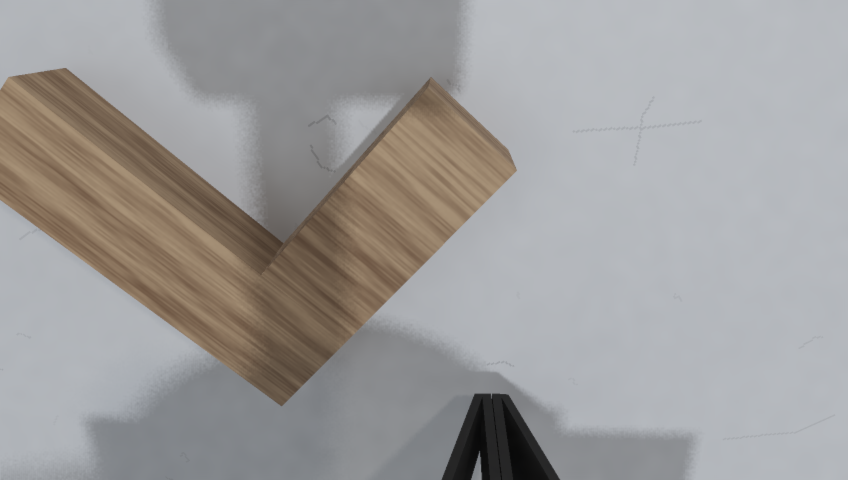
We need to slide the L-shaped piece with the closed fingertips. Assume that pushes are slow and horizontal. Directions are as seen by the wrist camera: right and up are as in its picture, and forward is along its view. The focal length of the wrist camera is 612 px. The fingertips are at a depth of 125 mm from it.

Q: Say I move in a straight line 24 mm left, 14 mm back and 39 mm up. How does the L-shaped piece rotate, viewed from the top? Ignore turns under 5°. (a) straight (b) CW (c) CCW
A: c

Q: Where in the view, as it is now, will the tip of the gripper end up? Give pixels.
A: (365, 226)

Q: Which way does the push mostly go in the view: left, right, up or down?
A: up
